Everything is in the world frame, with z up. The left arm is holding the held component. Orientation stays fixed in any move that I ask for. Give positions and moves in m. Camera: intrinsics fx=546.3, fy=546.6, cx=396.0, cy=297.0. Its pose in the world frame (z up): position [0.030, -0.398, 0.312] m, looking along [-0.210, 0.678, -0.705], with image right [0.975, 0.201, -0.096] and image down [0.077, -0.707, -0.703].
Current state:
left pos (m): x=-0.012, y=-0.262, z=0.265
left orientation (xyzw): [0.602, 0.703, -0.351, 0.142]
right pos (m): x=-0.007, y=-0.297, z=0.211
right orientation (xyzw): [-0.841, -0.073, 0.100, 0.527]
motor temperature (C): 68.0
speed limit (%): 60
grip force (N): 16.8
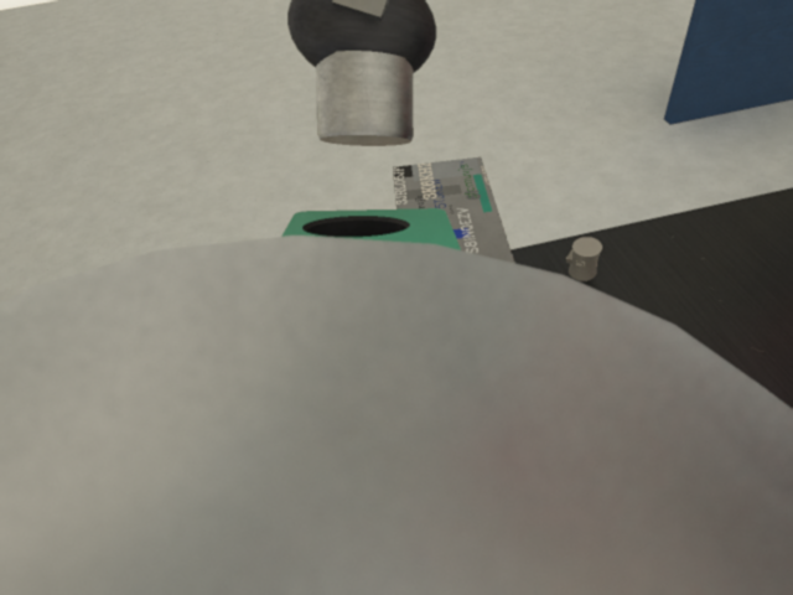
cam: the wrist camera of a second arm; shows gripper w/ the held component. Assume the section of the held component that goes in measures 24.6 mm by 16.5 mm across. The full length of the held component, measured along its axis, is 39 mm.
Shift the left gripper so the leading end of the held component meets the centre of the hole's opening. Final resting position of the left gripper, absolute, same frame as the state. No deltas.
x=-0.014, y=-0.275, z=0.248
